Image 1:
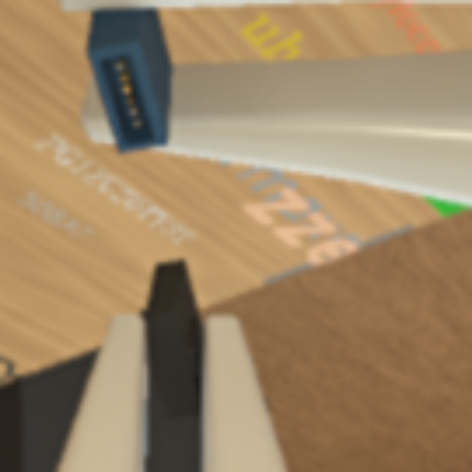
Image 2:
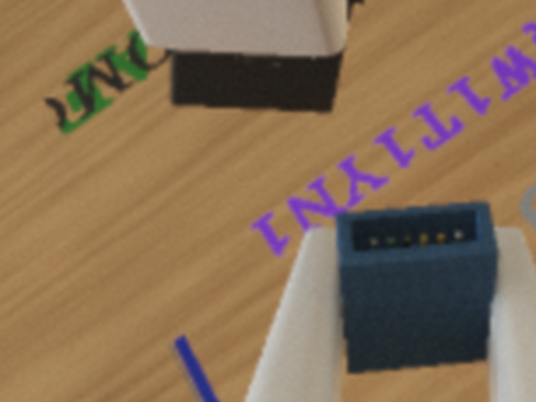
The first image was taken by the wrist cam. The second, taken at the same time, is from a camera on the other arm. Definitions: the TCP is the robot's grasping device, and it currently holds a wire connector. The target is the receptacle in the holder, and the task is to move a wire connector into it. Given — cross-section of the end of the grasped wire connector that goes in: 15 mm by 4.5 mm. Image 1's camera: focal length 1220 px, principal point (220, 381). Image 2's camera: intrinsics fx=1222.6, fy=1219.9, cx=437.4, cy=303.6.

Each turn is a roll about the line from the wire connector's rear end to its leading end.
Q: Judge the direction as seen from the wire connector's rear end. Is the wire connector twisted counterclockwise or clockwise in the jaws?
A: Counterclockwise
